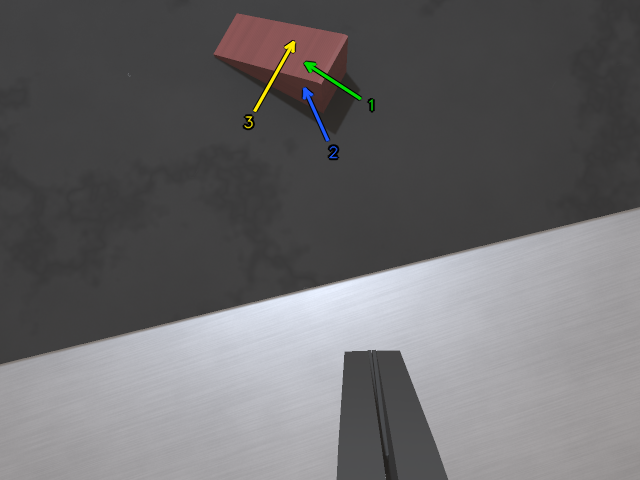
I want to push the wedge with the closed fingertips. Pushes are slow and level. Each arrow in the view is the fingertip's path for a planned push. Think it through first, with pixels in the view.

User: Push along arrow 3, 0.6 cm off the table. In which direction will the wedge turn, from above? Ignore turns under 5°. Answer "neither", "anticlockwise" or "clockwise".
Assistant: Center of mass: [293, 61]
Path: [255, 110] to [293, 42]
Looking along the push, its line passes 0.8 cm left of the center of mass.
Pushing on the left turns it clockwise.
Answer: clockwise
